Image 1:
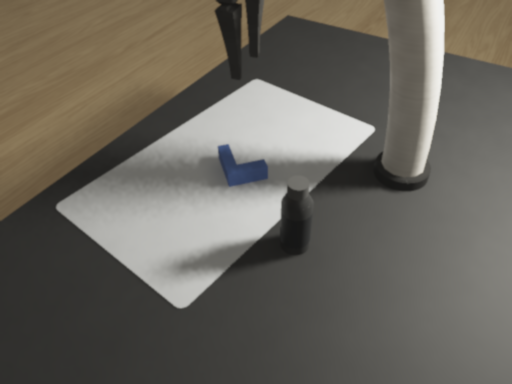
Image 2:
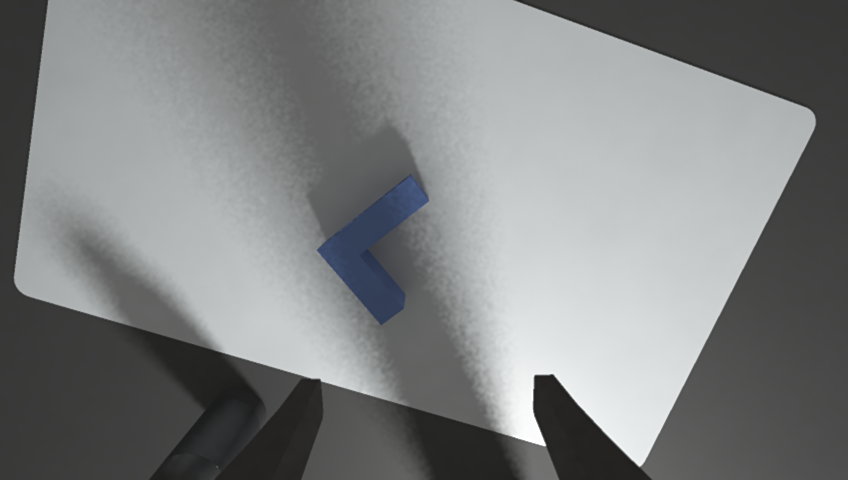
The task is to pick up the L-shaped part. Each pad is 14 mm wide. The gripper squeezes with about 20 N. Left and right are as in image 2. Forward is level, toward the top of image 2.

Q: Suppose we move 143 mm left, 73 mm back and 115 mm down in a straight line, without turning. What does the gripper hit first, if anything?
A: Nothing
